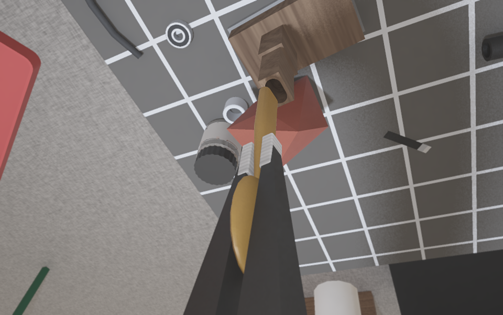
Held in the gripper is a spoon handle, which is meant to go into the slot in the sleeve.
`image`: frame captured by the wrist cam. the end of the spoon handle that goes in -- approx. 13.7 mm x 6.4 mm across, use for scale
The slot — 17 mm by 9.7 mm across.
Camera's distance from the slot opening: 19.8 cm

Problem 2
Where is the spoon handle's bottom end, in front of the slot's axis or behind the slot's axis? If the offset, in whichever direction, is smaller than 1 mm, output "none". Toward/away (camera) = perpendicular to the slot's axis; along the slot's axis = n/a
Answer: In front

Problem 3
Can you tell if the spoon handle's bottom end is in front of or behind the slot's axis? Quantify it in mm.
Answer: 4.1 mm in front
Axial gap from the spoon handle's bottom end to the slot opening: 10.1 mm
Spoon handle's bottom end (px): (268, 93)
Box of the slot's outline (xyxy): [265, 78, 287, 103]
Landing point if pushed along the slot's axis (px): (269, 84)
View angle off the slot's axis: 29°
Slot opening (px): (276, 91)
